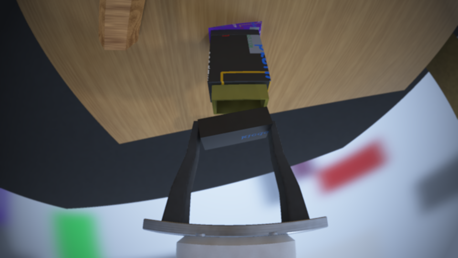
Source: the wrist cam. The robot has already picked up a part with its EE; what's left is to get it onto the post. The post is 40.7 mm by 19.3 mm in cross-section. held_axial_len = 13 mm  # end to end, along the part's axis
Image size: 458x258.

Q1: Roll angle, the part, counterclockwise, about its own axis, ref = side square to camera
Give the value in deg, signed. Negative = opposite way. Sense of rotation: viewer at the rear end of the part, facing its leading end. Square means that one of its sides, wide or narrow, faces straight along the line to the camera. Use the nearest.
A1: -8
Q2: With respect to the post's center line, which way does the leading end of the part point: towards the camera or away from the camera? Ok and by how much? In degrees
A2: 4° towards
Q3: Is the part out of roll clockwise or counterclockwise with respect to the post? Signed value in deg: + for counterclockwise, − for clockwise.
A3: -1
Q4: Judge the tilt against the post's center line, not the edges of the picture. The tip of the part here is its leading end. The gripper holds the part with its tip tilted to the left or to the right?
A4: The tip is tilted to the left.
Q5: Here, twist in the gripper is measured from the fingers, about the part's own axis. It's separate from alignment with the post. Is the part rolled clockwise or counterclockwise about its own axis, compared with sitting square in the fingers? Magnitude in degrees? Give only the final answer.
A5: 1° clockwise
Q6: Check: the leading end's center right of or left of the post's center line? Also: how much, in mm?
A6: 5.9 mm left
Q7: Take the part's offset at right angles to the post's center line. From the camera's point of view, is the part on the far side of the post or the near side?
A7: The near side
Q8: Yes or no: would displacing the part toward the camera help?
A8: No
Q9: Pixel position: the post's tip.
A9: (240, 106)
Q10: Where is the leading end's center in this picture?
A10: (232, 120)
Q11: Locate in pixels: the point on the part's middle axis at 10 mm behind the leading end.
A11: (235, 134)
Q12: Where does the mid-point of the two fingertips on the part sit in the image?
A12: (234, 125)
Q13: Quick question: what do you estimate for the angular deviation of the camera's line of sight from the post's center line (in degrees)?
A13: 56
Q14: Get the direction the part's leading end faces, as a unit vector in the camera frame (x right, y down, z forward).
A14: [-0.21, -0.89, 0.40]
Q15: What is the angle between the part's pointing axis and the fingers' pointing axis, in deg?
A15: 17
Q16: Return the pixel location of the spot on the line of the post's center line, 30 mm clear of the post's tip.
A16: (242, 144)
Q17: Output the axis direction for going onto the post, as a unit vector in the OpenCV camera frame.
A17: [-0.03, -0.89, 0.46]
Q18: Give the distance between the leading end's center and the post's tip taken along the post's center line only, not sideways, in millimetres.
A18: 14.7
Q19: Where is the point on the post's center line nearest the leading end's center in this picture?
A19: (241, 124)
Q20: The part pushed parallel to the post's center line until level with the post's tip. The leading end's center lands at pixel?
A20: (231, 103)
